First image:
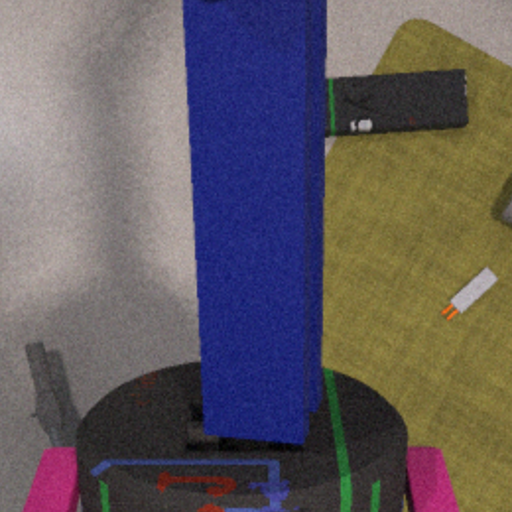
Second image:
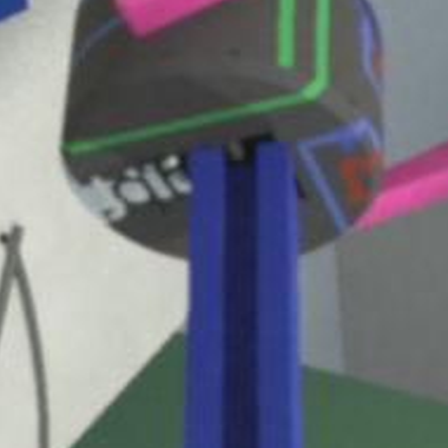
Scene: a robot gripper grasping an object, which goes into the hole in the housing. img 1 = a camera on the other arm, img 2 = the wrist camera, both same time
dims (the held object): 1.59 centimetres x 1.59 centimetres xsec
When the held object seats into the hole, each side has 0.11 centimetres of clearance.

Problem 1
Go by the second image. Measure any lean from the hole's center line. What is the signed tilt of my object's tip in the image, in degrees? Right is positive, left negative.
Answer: -1.9°
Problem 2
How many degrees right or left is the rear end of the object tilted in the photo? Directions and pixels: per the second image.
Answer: 1.9° right.
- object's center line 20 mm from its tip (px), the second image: (245, 278)
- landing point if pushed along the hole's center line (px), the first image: (265, 431)
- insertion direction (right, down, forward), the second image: [0.02, -0.93, 0.36]
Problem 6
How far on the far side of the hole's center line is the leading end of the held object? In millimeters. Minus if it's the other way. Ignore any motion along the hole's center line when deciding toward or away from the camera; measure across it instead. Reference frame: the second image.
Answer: -4
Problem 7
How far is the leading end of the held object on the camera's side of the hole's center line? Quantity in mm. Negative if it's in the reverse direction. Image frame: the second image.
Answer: 4
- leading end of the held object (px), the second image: (245, 176)
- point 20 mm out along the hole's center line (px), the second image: (235, 277)
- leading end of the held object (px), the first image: (265, 416)
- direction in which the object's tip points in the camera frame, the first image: [0.00, 0.90, 0.44]
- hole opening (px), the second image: (239, 178)
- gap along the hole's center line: 3 mm
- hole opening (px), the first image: (243, 424)
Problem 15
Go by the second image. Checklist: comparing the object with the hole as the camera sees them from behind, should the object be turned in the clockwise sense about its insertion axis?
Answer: No
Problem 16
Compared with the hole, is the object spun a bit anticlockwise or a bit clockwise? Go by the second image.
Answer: clockwise
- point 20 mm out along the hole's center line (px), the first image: (242, 311)
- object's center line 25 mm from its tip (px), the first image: (262, 270)
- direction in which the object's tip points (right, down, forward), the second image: [-0.02, -0.94, 0.35]
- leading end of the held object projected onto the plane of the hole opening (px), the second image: (246, 162)
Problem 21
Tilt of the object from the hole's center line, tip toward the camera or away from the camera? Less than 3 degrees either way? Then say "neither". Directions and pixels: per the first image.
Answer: neither
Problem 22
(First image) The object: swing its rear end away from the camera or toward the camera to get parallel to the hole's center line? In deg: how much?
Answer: 1.6 degrees away
